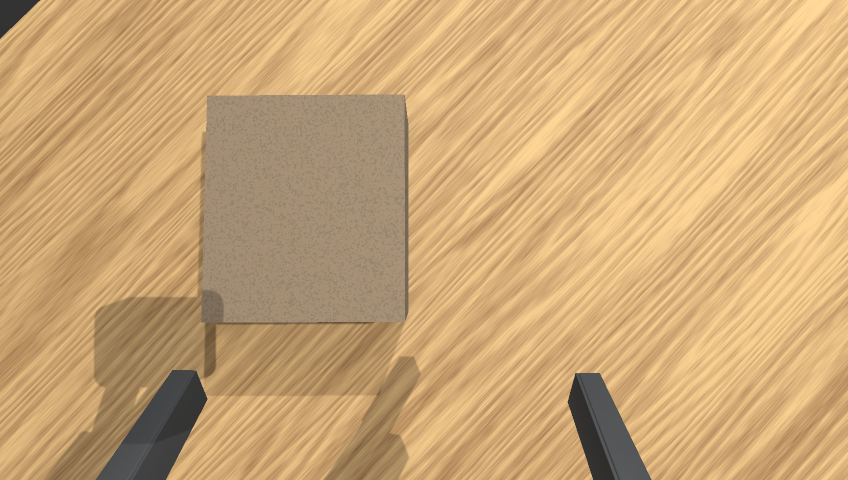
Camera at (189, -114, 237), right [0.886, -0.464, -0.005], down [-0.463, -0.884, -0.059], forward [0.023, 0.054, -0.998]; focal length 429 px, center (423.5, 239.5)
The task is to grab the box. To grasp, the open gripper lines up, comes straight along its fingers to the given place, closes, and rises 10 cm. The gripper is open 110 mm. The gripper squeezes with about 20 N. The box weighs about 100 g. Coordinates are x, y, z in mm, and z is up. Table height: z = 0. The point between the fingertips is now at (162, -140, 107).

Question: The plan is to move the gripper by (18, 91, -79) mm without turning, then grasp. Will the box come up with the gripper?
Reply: No.

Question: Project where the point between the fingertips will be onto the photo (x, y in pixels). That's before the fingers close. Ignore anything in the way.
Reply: (348, 158)

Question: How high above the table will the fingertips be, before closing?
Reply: 28 mm
